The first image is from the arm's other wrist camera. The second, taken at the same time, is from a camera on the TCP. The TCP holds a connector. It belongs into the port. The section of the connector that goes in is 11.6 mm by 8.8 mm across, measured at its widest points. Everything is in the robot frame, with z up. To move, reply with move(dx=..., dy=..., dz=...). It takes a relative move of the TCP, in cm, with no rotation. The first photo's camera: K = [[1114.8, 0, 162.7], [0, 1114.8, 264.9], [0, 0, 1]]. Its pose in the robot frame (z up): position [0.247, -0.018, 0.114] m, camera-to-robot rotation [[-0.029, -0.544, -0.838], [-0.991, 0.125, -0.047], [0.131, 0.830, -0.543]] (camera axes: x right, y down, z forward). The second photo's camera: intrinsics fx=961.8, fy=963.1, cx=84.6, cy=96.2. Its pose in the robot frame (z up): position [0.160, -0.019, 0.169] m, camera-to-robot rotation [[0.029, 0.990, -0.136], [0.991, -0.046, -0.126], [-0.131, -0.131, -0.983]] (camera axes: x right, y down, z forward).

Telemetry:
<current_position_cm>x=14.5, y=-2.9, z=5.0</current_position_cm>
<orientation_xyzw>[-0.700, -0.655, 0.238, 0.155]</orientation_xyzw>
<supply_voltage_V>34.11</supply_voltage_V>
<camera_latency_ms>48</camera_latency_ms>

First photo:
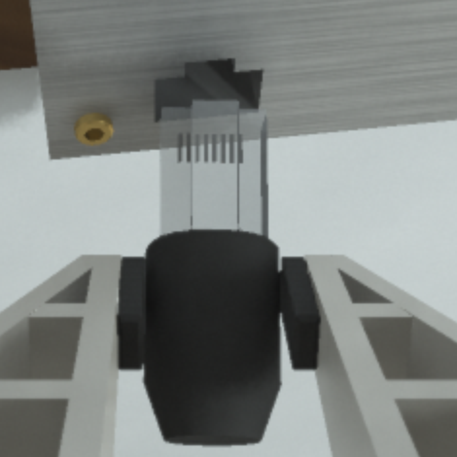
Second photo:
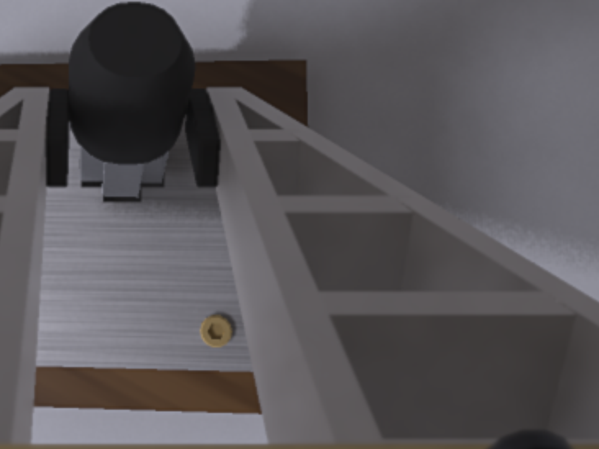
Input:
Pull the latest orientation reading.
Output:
[-0.700, -0.655, 0.238, 0.155]
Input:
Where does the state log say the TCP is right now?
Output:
x=14.5, y=-2.9, z=5.0
